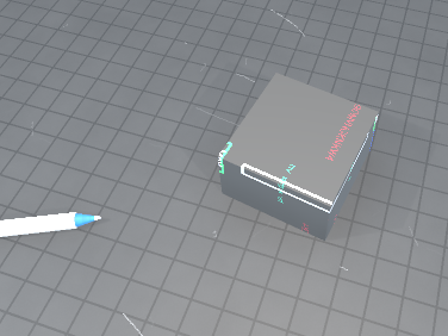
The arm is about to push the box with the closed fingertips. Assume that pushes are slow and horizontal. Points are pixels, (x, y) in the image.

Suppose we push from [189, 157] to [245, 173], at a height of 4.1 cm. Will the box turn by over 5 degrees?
Yes

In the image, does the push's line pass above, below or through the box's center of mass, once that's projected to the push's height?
Below it

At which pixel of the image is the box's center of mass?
[299, 153]

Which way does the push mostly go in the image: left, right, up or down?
right
